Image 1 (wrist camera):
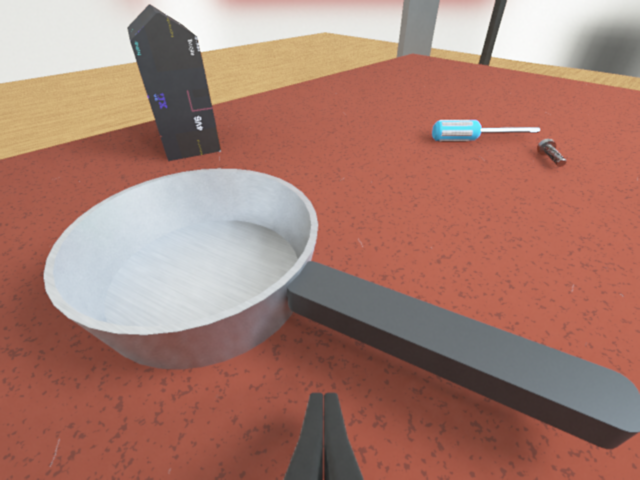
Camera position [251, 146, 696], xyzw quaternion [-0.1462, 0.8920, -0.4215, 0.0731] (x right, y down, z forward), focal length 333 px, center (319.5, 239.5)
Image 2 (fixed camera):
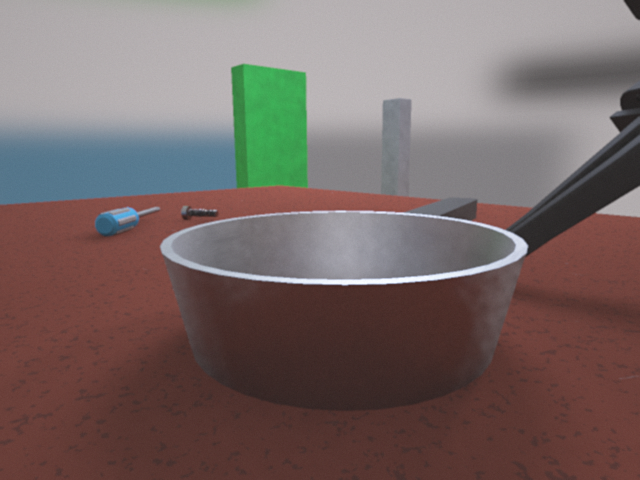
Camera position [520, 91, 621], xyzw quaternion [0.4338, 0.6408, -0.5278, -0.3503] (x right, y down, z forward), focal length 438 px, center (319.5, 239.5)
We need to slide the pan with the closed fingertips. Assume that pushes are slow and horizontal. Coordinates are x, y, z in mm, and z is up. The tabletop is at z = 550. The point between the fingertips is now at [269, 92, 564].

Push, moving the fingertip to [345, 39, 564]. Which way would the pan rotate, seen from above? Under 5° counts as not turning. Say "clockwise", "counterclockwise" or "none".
none
